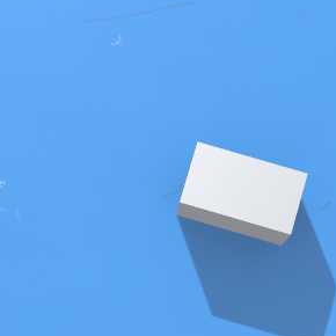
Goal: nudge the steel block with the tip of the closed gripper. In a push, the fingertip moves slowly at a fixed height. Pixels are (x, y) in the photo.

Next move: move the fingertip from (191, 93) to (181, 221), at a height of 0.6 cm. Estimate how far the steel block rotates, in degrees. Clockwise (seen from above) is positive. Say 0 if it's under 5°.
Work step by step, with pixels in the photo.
In the photo, it goes mostly down.
The center of mass is at (240, 194).
The push's line passes left of the center of mass.
Pushing down, left of the center of mass, turns it counterclockwise.
Answer: -67
